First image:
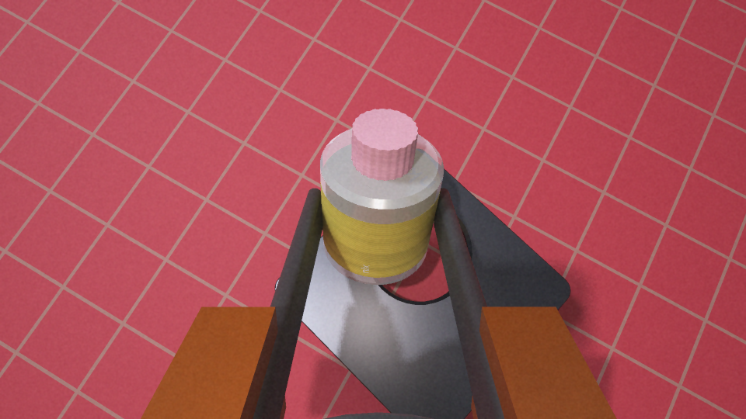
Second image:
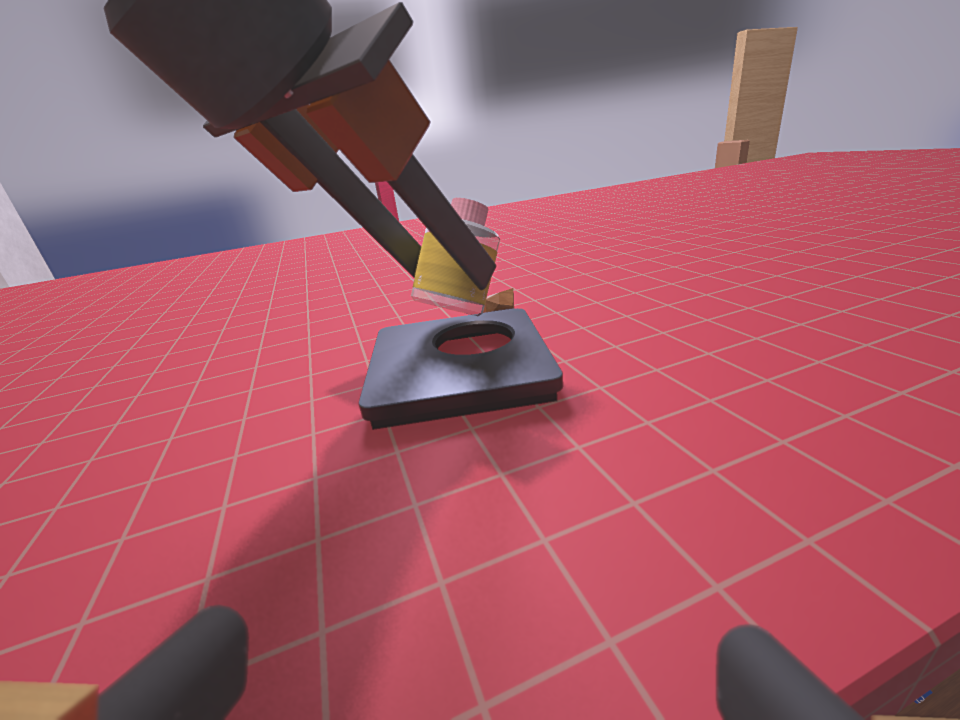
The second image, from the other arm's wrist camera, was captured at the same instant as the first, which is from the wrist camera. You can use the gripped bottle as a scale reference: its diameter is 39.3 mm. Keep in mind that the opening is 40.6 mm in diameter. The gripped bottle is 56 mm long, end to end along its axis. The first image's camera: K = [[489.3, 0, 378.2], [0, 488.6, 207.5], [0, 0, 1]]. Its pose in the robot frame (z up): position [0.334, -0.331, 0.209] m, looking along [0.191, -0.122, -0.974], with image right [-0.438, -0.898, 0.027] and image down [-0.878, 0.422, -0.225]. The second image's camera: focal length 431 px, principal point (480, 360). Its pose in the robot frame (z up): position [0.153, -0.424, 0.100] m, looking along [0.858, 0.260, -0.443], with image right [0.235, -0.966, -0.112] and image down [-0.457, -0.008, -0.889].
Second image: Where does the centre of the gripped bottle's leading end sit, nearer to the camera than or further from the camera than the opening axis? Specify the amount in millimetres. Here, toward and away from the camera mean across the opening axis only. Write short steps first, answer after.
Lower end at (446, 308), opening at (473, 336)
Gap along the axis ≈ 12.3 mm
Pushed straight in, it lands at (449, 329)
Its miss has a component of 9.4 px further from the camera
Scale that way ≈ 0.72 px/mm
Offset = 9.4 / 0.72 = 13.1 mm
So: further, 13.1 mm
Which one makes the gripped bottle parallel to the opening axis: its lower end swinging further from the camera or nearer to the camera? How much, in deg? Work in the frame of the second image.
further, 20°
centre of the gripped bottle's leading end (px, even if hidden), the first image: (375, 244)
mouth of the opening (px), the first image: (419, 250)
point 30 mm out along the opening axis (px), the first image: (428, 238)
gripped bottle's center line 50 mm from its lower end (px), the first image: (384, 143)
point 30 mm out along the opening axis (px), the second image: (466, 280)
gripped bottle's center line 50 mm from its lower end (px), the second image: (467, 215)
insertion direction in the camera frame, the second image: [0.11, 0.89, 0.44]
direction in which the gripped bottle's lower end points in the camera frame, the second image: [-0.24, 0.97, 0.09]
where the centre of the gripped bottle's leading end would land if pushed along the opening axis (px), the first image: (374, 248)
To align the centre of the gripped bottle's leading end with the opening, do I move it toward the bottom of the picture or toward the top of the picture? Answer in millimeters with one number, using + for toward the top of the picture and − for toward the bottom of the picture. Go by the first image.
-0.6
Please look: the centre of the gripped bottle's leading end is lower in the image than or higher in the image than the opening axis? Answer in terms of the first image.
higher
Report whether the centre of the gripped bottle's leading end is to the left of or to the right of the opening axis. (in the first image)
left
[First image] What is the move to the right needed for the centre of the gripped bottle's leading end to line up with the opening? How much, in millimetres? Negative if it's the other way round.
17.9
